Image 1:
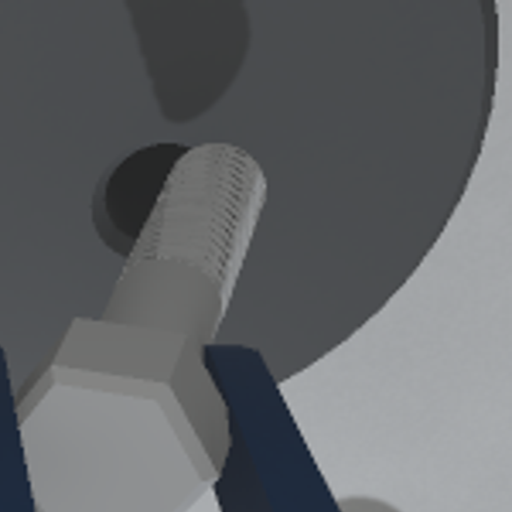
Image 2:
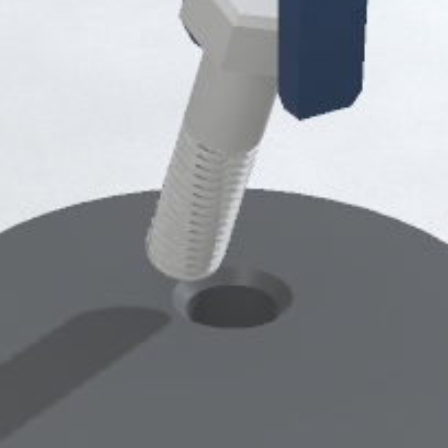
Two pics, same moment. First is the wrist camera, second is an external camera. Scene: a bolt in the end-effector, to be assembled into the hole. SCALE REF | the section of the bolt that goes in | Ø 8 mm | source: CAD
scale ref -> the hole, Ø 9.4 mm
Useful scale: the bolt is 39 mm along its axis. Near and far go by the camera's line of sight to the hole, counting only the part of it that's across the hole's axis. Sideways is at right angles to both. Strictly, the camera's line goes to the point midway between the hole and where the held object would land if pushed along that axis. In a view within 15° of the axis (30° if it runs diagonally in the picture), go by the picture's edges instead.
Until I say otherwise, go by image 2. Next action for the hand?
Swing the bolt's rear end 12 deg left and 19 deg away from the camera, pivoting on its tip. Shift the bolt 4.9 mm right and 0.6 mm towards the camera. Then guide it straight in.
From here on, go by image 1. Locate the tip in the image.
[217, 185]
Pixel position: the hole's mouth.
[162, 200]
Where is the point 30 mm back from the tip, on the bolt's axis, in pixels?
[134, 384]
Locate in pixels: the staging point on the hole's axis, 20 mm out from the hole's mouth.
[213, 327]
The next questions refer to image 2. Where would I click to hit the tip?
[183, 252]
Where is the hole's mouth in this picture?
[232, 297]
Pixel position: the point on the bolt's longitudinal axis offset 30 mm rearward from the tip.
[249, 45]
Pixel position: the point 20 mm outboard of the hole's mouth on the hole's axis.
[232, 120]
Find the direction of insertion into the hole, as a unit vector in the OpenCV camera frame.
[0.05, 0.87, 0.49]
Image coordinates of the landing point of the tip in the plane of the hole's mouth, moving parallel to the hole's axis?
[183, 294]
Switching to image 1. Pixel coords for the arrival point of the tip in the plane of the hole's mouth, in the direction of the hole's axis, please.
[204, 158]
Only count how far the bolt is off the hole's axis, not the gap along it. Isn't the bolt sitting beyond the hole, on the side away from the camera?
No
